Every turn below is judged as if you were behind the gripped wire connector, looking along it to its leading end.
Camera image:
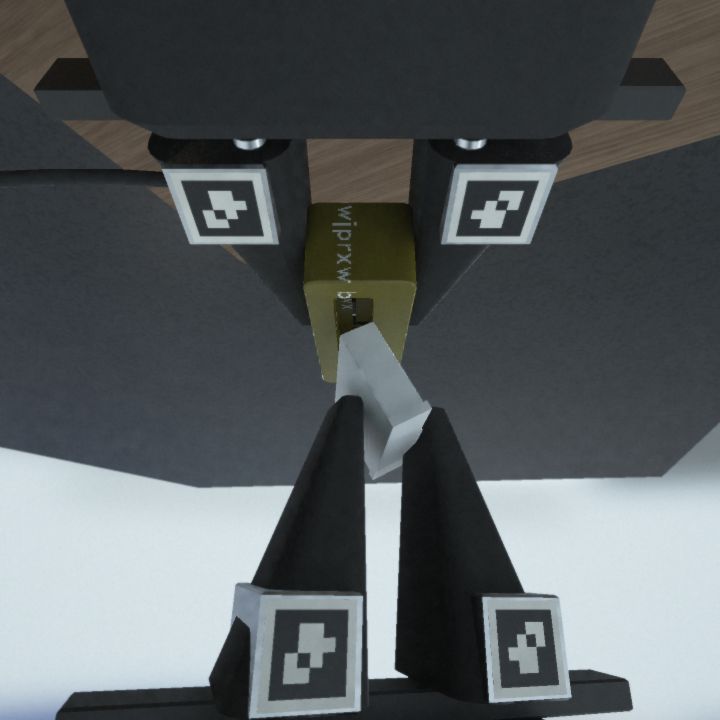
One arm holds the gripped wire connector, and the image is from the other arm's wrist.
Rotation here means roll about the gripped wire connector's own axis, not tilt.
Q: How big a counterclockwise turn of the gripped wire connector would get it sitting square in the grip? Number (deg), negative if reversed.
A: -17
